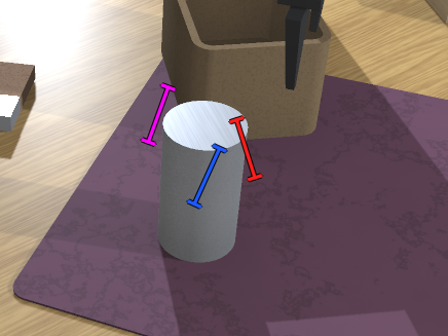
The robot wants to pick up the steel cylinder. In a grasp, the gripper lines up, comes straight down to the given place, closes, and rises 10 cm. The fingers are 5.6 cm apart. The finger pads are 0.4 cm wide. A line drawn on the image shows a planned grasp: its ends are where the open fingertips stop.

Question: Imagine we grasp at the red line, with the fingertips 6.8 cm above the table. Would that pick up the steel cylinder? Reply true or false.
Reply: false
